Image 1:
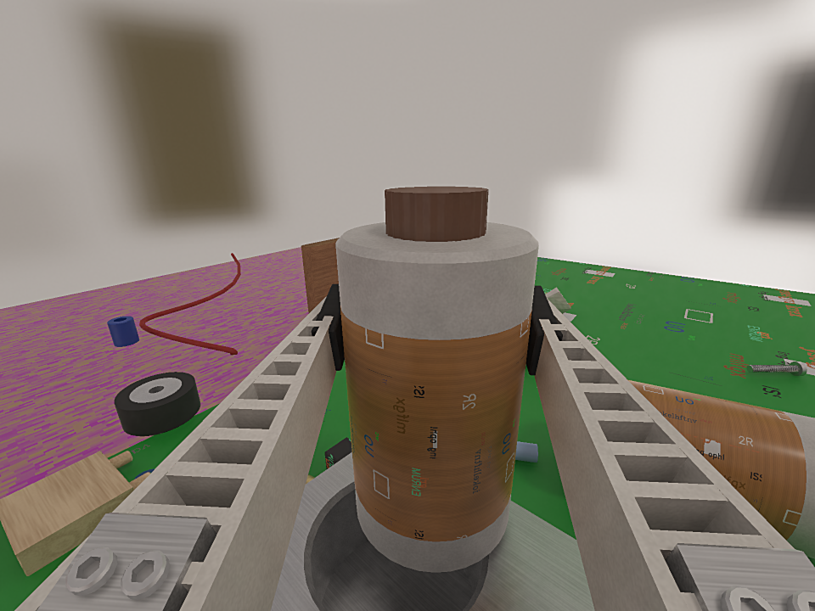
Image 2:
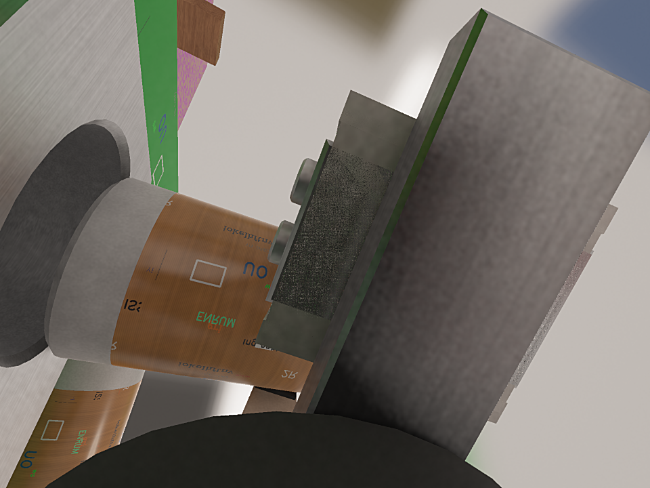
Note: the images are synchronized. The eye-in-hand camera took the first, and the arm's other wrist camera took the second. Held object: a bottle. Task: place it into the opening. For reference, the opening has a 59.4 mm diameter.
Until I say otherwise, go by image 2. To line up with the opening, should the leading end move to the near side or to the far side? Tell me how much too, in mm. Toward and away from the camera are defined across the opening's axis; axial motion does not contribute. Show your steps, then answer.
Image 2: leading end at (98, 261), opening at (78, 238)
Image 1: leading end at (431, 500), opening at (396, 538)
Let g be the gap along the axis, d the offset away from image 2's camera, and s the offset downward in image 2
s ≈ 4.8 mm
In image 2 it looks 6.9 mm out along the axis: 0.95 g + 0.31 d - 0.01 s = 6.9
In image 1 it looks 14.0 mm across the axis (right is positive): 0.5 d + 0.86 s = 14.0
Solving: g = 0.9 mm, d = 19.7 mm
So: 19.7 mm to the near side

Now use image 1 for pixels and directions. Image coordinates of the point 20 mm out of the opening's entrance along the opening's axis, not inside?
(395, 495)

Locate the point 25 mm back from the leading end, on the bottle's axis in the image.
(432, 448)

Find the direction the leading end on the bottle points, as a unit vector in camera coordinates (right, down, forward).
[0.01, 0.94, 0.35]

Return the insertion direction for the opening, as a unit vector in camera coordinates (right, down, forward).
[0.01, 0.94, 0.35]

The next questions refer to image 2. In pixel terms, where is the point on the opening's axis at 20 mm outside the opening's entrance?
(160, 260)

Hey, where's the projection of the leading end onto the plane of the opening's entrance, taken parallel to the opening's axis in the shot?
(94, 260)

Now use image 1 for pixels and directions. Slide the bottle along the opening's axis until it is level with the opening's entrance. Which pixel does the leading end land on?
(431, 502)

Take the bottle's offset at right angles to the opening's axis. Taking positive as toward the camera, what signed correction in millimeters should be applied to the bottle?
+15.3 mm

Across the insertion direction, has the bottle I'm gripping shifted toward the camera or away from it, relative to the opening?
It has shifted away from the camera.
